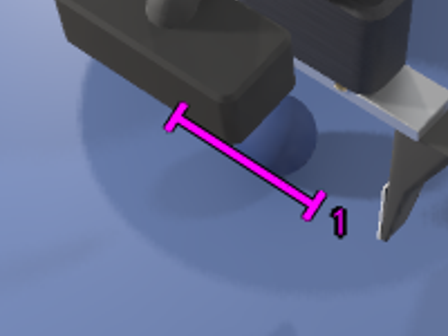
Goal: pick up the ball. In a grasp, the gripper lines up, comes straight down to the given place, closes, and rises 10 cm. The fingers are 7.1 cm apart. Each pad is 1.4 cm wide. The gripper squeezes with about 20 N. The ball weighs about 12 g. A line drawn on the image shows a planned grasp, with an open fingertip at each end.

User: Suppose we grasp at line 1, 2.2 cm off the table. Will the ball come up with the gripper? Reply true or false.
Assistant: false
